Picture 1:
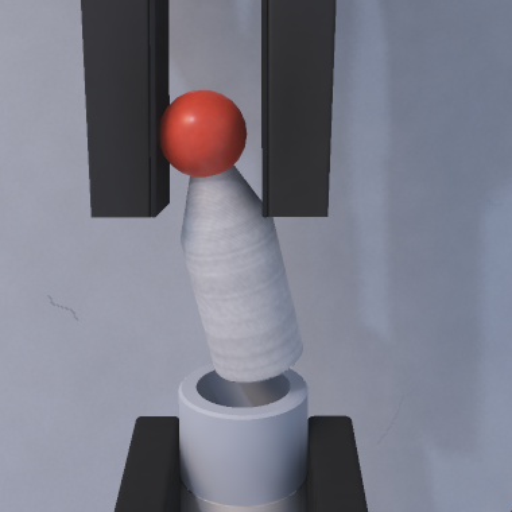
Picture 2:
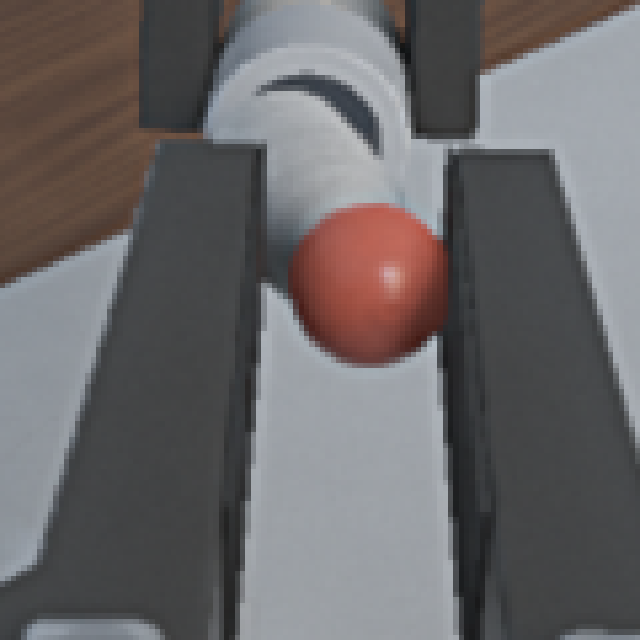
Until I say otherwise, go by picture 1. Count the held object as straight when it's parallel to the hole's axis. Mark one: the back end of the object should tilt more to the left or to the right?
right

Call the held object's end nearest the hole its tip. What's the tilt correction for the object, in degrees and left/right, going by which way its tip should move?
13° left

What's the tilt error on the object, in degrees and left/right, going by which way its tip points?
13° right

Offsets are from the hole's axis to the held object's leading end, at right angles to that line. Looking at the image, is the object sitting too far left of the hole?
No

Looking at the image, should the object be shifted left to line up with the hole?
Yes

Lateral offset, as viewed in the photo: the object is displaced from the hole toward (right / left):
Right

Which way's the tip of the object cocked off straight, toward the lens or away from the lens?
Away
